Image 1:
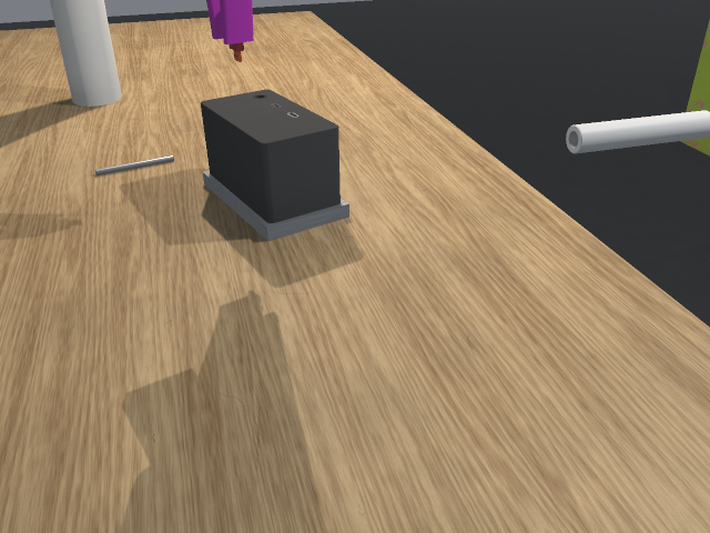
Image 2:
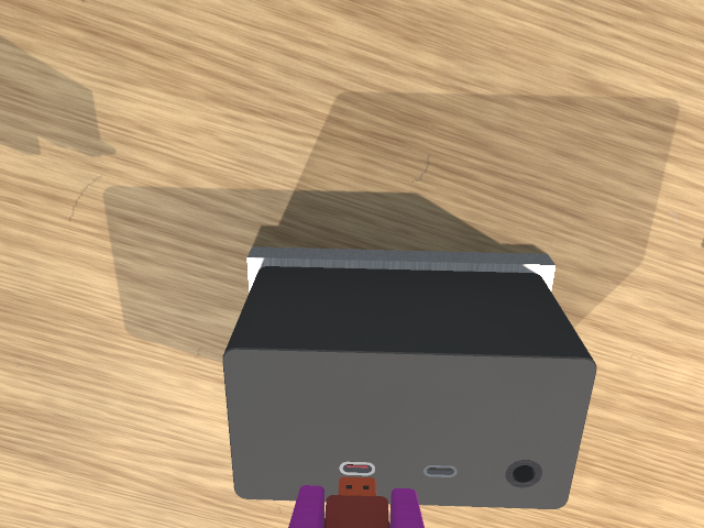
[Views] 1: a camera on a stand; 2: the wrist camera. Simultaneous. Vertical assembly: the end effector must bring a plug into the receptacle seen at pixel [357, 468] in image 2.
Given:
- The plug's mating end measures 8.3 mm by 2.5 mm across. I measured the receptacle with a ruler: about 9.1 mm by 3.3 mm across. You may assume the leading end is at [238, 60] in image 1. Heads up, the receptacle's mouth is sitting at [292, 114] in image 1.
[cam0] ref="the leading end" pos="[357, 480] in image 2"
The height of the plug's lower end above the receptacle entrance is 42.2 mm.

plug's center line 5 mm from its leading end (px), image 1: [237, 52]
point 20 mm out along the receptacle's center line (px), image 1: [291, 86]
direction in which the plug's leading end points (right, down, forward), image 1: [0.05, 0.85, 0.53]
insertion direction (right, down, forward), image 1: [0.01, 0.86, 0.52]
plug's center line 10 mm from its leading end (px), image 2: [356, 515]
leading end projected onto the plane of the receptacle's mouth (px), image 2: [360, 370]
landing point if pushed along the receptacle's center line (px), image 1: [244, 124]

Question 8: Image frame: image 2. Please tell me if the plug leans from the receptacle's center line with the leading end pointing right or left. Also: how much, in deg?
0°

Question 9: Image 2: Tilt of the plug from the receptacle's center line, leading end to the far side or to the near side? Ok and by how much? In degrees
2° to the far side

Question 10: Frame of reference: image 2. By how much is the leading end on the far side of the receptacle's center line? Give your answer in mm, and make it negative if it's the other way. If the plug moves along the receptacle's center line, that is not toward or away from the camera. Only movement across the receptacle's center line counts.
-36.5

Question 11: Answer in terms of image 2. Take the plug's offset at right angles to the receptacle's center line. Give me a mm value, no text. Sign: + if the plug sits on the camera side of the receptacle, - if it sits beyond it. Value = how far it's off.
36.5

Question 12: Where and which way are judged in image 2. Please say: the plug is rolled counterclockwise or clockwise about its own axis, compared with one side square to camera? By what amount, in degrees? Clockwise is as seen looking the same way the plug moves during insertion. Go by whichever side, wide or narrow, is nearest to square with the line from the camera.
0°
